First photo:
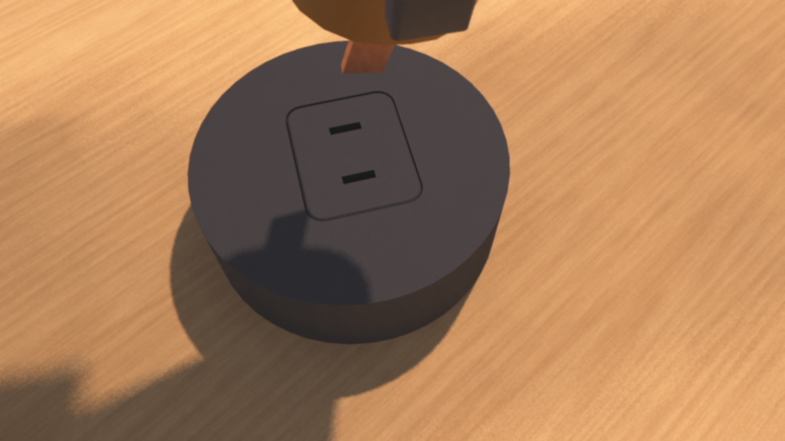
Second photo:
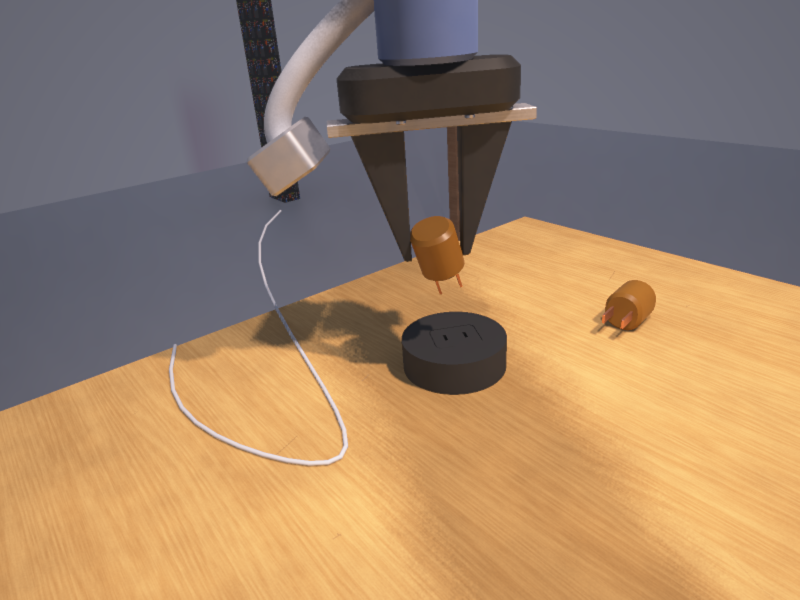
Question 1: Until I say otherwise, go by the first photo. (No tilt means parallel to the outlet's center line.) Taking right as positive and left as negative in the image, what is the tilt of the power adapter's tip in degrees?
-13°

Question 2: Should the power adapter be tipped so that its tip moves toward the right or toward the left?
Its tip should move toward the right.

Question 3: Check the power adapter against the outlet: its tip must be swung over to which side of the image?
Right

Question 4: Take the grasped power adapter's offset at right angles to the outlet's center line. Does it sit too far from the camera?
No.

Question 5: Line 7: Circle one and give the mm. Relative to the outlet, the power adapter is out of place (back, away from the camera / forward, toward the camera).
Forward, toward the camera, 2.4 mm

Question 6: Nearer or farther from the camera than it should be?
nearer

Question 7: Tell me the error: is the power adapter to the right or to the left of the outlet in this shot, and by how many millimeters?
To the right, 2.3 millimeters

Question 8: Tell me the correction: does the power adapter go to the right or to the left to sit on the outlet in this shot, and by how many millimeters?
To the left, 2.3 millimeters

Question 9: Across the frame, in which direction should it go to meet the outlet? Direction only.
left

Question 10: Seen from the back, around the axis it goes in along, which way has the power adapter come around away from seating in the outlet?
Clockwise

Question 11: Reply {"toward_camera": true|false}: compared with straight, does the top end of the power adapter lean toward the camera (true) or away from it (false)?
{"toward_camera": true}

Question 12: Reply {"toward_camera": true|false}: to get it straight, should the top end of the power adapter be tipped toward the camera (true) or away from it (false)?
{"toward_camera": false}
